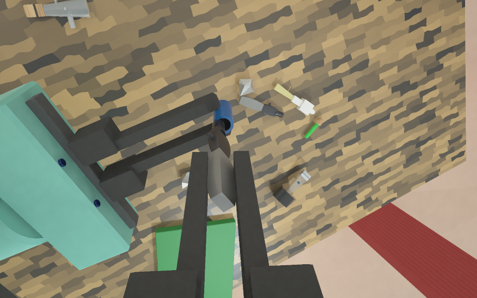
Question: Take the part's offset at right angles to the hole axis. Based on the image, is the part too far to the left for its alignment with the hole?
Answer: Yes
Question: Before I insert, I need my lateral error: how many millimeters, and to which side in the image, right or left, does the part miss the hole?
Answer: 3 mm, left
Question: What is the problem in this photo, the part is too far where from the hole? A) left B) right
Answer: A
